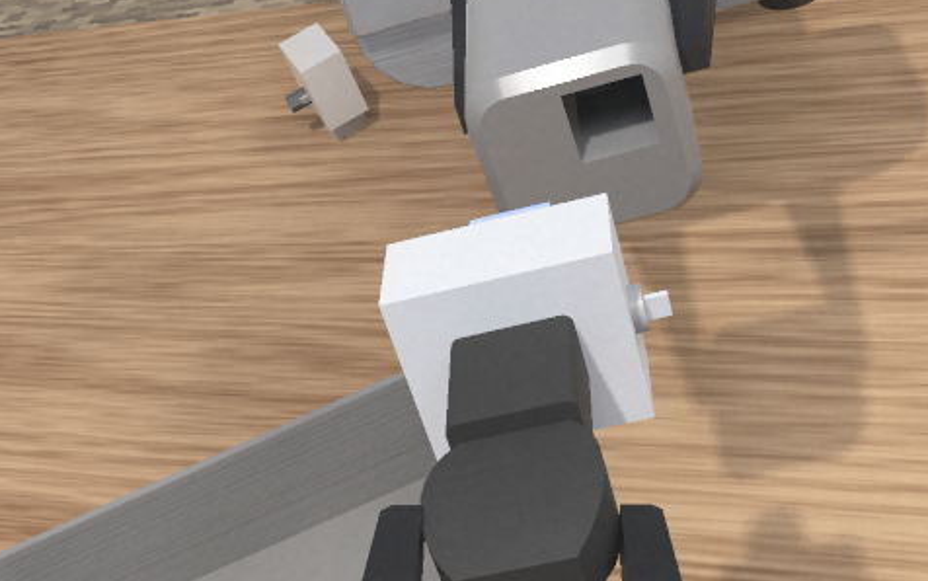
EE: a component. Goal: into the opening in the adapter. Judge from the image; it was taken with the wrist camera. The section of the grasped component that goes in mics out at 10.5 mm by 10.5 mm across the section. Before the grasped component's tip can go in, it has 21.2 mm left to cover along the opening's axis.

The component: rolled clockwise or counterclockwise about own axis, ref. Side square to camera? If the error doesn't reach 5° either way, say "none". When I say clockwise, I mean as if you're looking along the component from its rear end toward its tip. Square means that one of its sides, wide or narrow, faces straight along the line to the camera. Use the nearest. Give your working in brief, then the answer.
Across its tip, its midline runs from [496, 236] to [543, 225]
Square to the camera, that would run from [496, 231] to [544, 231]
So it's rolled about 15° counterclockwise
Final answer: Counterclockwise
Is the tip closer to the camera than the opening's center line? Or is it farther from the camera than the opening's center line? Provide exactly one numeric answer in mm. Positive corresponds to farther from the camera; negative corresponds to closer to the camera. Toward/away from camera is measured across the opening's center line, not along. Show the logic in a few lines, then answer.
Tip at [520, 231], opening at [611, 119]
Gap along the axis ≈ 21.2 mm
Pushed straight in, it lands at [516, 141]
Its miss has a component of 12.8 px farther from the camera
Scale that way ≈ 6.09 px/mm
Offset = 12.8 / 6.09 = 2.1 mm
Final answer: 2.1
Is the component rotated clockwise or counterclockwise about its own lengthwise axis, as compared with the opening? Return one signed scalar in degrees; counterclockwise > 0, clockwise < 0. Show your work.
Across its tip, its midline runs from [496, 236] to [543, 225]
Matched to the opening, that would run from [497, 237] to [543, 224]
So it's rolled about 2° clockwise
Final answer: -2
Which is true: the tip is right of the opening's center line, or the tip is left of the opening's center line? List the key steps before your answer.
Tip at [520, 231], opening at [611, 119]
Gap along the axis ≈ 21.2 mm
Pushed straight in, it lands at [516, 141]
Its miss has a component of 95.9 px left
Scale that way ≈ 7.07 px/mm
Offset = 95.9 / 7.07 = 13.6 mm
Final answer: Left
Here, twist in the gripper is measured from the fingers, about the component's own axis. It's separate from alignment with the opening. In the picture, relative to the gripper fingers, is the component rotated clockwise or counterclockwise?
It's rotated counterclockwise.
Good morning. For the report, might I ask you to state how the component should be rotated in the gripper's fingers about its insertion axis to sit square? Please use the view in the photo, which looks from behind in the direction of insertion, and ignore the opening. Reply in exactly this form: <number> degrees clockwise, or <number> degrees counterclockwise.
15 degrees clockwise
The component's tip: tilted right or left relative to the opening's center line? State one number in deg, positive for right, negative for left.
0
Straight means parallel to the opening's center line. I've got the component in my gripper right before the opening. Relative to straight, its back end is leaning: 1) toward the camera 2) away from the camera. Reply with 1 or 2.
1
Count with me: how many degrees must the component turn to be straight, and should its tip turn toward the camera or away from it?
8 degrees, toward the camera.
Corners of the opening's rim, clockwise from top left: [560, 96], [641, 73], [660, 142], [582, 163]
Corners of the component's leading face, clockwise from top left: [490, 215], [537, 204], [549, 246], [503, 257]
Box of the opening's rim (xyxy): [560, 73, 660, 163]
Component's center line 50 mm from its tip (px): [521, 460]
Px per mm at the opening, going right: 7.1
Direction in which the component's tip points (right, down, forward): [-0.01, -0.62, 0.79]
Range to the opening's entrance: 21.3 cm
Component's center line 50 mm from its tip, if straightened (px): [531, 508]
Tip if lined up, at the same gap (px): [622, 209]
